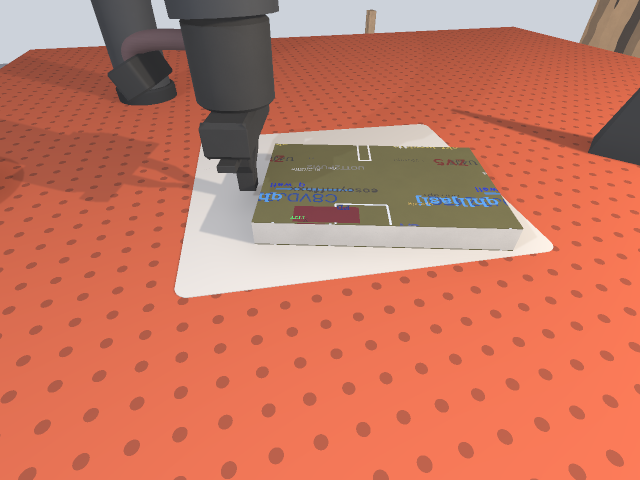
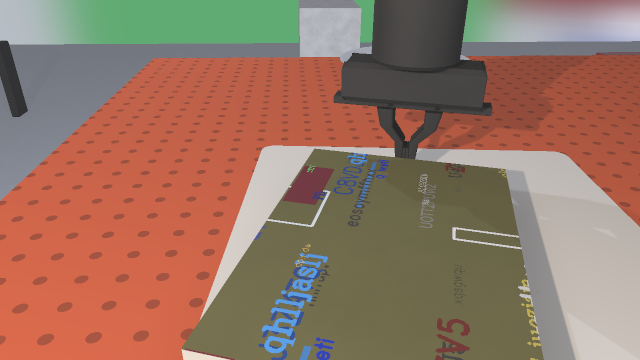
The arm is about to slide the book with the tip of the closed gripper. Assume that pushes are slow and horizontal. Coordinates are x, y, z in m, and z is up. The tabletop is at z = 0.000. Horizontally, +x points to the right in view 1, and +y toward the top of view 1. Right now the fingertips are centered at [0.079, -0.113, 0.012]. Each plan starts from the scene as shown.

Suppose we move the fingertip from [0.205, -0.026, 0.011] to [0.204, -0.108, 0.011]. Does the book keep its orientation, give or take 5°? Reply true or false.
true

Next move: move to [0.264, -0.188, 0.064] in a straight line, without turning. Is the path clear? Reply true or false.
false

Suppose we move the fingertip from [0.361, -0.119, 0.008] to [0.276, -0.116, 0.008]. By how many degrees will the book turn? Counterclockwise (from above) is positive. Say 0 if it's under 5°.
0

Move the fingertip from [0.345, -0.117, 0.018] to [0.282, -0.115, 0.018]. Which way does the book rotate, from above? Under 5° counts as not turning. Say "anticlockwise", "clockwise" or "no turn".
no turn

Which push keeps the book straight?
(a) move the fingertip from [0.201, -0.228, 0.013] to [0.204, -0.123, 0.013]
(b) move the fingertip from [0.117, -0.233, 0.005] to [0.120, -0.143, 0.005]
(a)

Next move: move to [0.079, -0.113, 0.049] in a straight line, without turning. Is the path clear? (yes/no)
yes

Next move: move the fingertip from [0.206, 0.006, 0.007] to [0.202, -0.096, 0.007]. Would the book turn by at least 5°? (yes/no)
no

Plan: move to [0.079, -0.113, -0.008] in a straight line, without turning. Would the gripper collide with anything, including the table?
Yes.
